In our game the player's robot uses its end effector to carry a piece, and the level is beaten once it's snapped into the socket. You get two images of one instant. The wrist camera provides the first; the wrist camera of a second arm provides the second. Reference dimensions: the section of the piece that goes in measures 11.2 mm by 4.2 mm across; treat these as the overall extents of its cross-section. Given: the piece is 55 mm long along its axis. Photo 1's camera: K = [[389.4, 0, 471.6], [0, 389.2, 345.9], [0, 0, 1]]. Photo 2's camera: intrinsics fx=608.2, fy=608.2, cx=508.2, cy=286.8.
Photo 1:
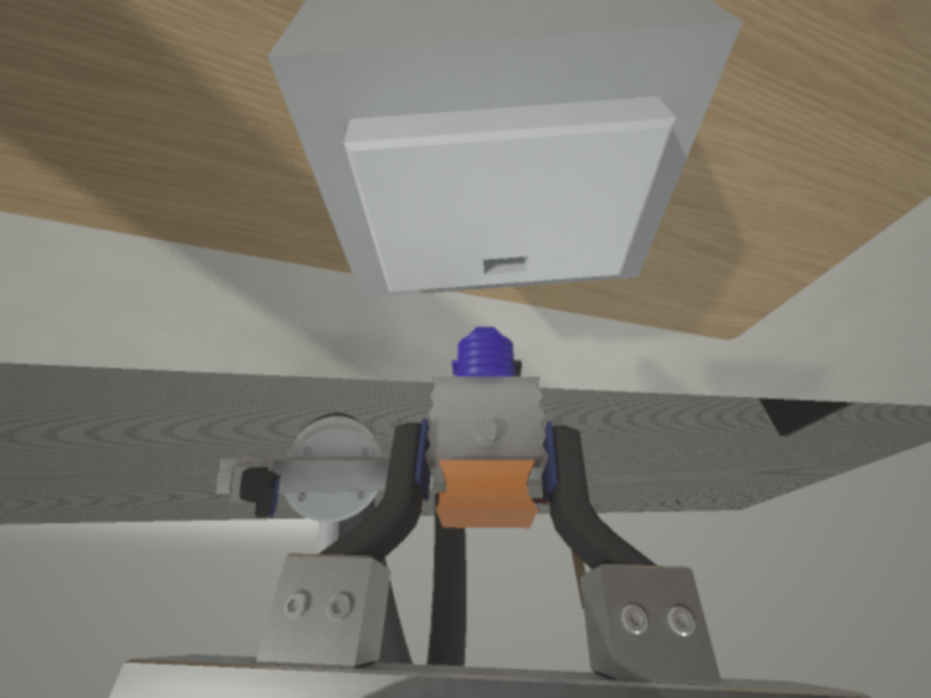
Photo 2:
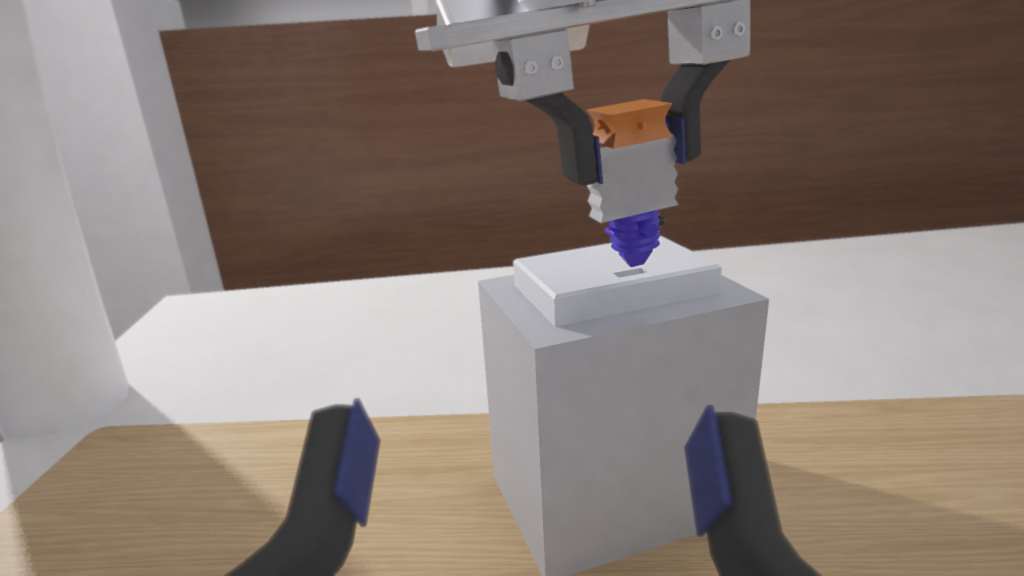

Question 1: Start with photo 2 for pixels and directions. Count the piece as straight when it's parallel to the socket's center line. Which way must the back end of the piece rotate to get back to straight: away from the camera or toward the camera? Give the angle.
Away from the camera, 2°

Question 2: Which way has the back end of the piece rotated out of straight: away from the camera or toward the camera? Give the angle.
Toward the camera, 2°

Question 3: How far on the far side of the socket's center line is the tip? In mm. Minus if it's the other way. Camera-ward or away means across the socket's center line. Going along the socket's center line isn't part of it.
-18

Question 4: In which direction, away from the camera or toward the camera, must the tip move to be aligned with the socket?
Away

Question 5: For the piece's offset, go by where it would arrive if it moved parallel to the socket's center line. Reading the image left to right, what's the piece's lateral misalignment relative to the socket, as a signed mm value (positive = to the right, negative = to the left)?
+2 mm

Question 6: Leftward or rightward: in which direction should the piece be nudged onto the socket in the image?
Leftward

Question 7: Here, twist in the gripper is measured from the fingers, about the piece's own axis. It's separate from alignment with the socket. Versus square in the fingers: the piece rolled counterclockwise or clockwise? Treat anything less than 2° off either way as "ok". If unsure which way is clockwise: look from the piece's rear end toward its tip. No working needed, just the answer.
ok
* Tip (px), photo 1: (485, 328)
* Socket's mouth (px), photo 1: (505, 265)
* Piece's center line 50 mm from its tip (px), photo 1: (486, 495)
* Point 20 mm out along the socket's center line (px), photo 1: (514, 318)
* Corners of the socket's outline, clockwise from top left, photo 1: (483, 259), (528, 256), (526, 271), (483, 274)
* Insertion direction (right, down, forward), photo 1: [-0.06, -0.80, 0.59]
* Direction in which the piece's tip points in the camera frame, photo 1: [0.01, -0.81, 0.59]
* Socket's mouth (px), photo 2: (630, 272)
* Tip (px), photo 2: (636, 265)
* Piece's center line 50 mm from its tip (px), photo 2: (629, 123)
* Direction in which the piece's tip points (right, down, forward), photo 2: [0.13, 0.91, 0.40]
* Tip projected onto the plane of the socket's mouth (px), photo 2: (635, 290)
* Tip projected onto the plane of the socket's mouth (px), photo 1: (482, 305)

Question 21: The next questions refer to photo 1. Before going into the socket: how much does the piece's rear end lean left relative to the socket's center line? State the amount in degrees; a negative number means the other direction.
4

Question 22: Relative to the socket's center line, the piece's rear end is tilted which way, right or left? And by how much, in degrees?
Left, 4°
